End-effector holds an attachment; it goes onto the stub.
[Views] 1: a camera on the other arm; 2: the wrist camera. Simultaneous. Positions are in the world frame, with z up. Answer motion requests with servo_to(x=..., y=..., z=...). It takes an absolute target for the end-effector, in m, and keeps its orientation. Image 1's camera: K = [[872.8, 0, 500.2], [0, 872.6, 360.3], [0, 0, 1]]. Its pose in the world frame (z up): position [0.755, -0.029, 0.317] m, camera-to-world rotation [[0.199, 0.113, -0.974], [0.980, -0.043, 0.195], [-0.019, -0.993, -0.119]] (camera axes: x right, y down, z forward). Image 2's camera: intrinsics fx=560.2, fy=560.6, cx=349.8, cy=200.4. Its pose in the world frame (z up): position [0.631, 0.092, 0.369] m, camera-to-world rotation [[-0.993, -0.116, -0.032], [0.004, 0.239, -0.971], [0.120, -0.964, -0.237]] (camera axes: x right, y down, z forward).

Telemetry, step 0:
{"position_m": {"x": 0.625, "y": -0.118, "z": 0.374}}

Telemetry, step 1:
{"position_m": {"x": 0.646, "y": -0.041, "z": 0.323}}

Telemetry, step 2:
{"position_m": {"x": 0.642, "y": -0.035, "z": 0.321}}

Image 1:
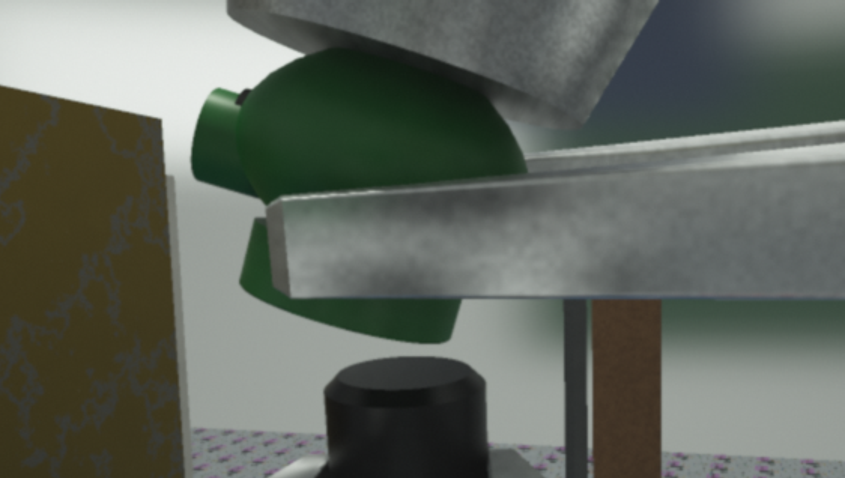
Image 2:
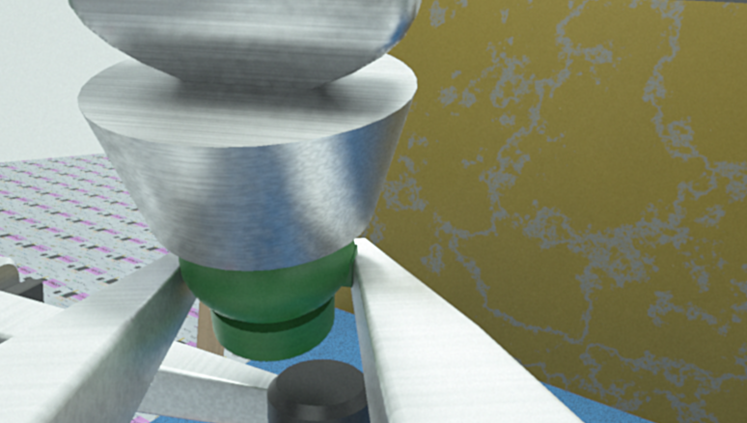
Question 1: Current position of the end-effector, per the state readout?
{"x": 0.642, "y": -0.035, "z": 0.321}

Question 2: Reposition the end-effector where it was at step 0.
servo_to(x=0.625, y=-0.118, z=0.374)
